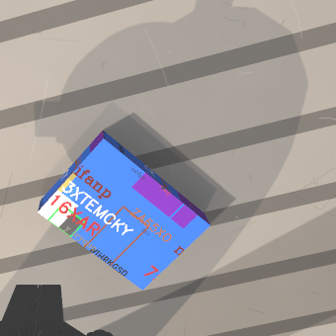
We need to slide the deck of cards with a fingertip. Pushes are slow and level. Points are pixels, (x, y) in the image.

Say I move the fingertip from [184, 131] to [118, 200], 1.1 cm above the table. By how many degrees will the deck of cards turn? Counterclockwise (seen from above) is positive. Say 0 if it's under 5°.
27
